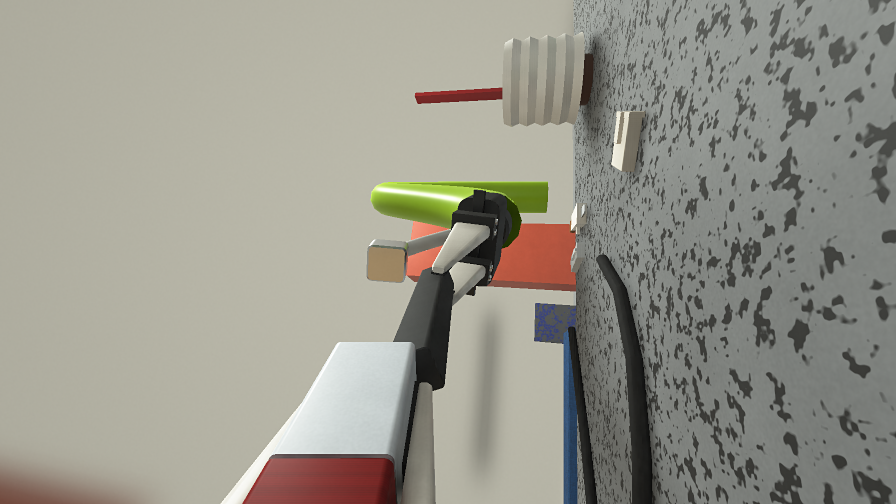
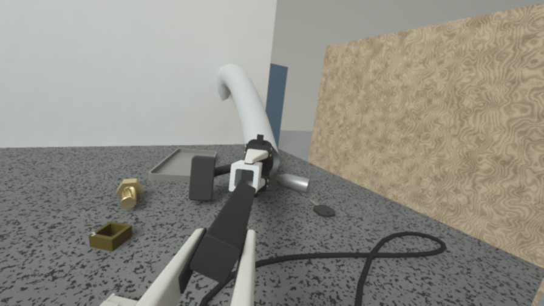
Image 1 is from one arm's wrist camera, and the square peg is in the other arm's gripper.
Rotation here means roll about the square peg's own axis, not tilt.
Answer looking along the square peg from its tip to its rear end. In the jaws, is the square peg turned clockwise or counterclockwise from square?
counterclockwise
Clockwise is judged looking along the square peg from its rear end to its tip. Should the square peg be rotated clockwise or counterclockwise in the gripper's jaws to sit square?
counterclockwise
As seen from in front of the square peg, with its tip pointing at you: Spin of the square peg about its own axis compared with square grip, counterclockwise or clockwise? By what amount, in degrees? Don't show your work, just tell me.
counterclockwise, 25.8°
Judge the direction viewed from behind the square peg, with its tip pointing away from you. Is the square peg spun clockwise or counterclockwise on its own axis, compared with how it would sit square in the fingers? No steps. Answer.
clockwise
